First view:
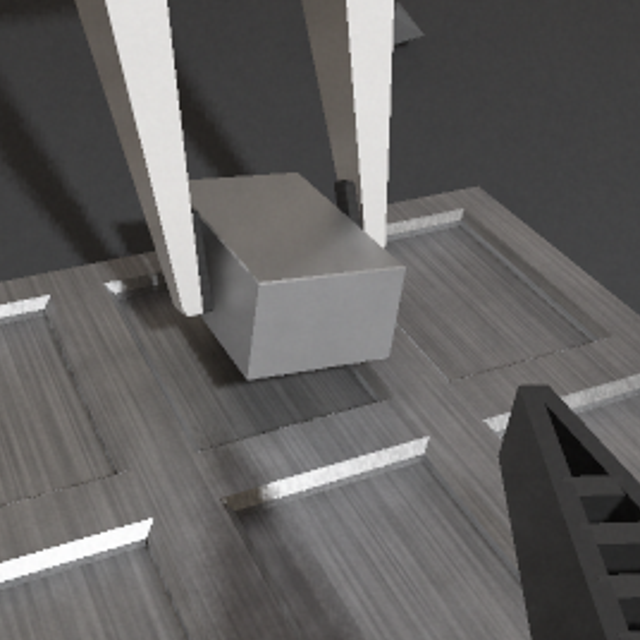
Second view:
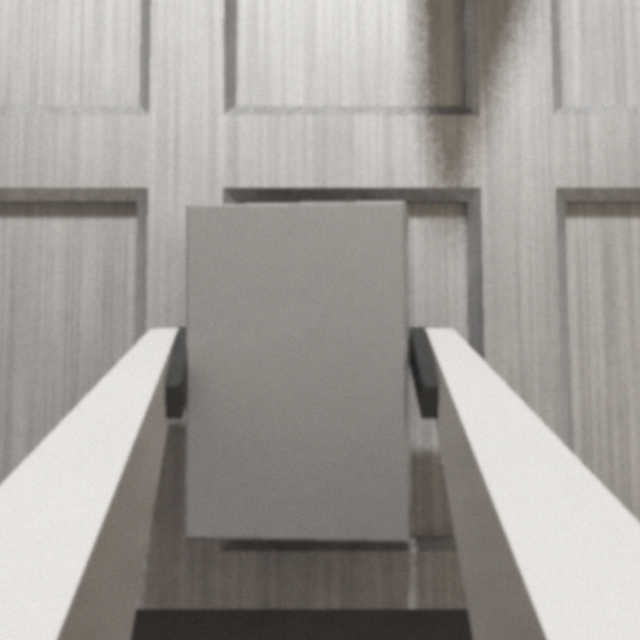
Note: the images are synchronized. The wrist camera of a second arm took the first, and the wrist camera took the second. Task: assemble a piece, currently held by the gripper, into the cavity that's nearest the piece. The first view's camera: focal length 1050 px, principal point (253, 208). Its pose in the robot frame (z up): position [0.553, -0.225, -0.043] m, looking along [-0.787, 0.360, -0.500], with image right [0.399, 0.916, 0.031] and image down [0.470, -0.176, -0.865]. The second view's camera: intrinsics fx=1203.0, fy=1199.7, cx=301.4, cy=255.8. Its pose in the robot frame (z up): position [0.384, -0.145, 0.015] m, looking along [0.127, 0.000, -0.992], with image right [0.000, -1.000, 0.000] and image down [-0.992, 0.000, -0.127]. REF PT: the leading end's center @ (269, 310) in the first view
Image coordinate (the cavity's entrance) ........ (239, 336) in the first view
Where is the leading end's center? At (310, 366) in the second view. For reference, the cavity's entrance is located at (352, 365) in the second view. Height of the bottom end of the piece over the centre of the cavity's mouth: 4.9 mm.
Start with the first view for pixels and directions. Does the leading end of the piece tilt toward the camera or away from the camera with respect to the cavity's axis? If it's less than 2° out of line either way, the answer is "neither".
toward
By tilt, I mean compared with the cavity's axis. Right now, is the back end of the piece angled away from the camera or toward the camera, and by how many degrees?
Away from the camera, 6 degrees
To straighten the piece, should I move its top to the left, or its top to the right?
Top to the left
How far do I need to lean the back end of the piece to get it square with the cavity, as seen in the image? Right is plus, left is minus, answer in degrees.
-4°
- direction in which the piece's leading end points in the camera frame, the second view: [0.11, 0.06, 0.99]
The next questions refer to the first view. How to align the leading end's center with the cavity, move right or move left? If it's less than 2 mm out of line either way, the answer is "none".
left
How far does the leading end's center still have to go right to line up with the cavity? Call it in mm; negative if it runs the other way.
-6.0
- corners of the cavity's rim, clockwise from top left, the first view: (114, 286), (269, 254), (382, 393), (201, 442)
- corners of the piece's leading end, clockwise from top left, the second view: (212, 217), (408, 214), (411, 519), (212, 516)
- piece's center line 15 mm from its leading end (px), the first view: (277, 246)
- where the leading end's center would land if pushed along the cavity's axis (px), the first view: (268, 328)
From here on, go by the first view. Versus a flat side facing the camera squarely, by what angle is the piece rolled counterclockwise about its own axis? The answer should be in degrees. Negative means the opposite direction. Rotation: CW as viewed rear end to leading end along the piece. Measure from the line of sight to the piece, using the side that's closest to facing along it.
28
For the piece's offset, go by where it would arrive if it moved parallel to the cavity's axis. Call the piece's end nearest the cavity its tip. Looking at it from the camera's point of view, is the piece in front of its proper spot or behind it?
behind
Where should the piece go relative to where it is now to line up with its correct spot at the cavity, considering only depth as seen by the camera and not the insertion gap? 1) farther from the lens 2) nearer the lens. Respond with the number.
2
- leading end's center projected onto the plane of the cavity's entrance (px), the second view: (310, 367)
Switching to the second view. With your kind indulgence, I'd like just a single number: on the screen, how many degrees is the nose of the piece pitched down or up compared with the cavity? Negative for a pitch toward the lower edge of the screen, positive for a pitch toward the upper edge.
+4°
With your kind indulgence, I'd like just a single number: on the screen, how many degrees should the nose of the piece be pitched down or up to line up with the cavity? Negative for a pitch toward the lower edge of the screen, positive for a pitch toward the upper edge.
-4°
